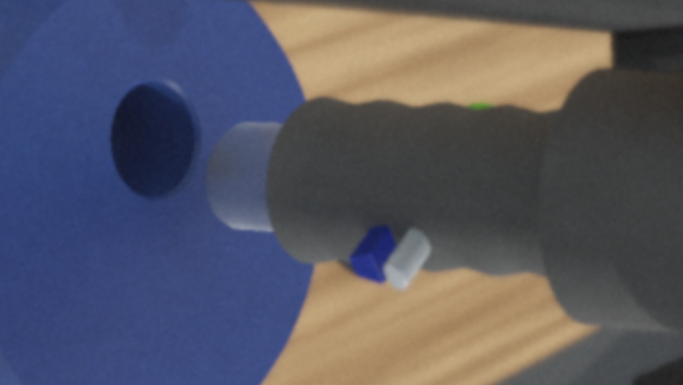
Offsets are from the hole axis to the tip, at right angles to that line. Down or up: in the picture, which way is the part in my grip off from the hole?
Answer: down

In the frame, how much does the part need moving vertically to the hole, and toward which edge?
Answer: 3 mm, toward the top edge

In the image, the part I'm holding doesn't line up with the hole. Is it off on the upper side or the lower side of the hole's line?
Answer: lower

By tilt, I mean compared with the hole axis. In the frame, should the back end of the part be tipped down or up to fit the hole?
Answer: up

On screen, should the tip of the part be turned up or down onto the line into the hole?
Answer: down

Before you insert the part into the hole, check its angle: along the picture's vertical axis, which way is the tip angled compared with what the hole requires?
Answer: Up

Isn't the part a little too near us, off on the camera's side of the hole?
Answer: No

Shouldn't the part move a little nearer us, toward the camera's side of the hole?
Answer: Yes

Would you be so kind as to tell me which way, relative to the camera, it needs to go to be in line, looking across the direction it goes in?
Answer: Toward the camera
